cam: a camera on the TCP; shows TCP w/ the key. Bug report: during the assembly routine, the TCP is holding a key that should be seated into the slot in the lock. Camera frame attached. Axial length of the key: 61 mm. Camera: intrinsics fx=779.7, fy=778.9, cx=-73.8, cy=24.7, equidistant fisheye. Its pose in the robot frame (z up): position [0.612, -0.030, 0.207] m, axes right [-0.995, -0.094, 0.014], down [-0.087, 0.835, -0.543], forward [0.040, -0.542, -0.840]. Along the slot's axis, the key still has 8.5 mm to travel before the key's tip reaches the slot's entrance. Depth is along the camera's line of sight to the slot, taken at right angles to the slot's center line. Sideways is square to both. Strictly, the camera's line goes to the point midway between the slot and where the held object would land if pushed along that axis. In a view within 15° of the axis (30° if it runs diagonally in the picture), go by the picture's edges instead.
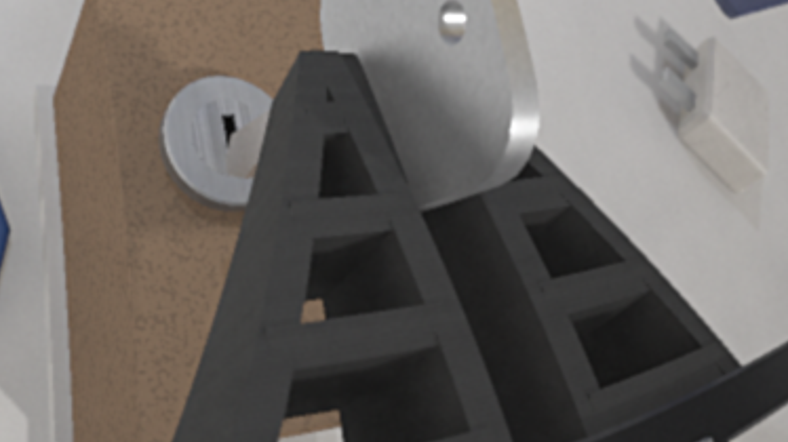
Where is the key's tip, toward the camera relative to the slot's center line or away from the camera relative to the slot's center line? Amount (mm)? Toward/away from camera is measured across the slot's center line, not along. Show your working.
Tip at (233, 166), slot at (231, 137)
Gap along the axis ≈ 8.5 mm
Pushed straight in, it lands at (213, 187)
Its miss has a component of 49.4 px toward the camera
Scale that way ≈ 5.37 px/mm
Offset = 49.4 / 5.37 = 9.2 mm
Final answer: toward, 9.2 mm
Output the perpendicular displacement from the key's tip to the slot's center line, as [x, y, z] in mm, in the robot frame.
[-3.8, -8.9, 0.0]
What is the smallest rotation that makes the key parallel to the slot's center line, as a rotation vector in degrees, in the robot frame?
[11, 1, 0]
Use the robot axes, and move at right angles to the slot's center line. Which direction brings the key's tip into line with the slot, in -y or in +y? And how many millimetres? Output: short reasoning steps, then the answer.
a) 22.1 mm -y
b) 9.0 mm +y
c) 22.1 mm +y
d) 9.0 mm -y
Move right ≈ -3.1 mm, along [-0.75, 0.67, 0.00]
Move away from the camera ≈ 9.2 mm, along [-0.67, -0.75, 0.00]
y: -3.1 × 0.67 + 9.2 × -0.75 = -9.0 mm
Final answer: d
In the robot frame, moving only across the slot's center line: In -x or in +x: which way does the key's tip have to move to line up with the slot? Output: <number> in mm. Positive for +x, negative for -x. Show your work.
Move right ≈ -3.1 mm, along [-0.75, 0.67, 0.00]
Move away from the camera ≈ 9.2 mm, along [-0.67, -0.75, 0.00]
x: -3.1 × -0.75 + 9.2 × -0.67 = -3.8 mm
Final answer: -3.8
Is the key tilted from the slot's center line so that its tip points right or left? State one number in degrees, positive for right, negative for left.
-8
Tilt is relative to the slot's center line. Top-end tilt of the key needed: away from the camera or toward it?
The top end needs tilting 7° away from the camera.
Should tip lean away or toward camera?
toward
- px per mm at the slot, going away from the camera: 5.2
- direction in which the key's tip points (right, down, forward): [-0.01, 0.38, 0.93]
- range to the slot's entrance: 13.0 cm
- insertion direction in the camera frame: [-0.01, 0.54, 0.84]
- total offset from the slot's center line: 9.7 mm
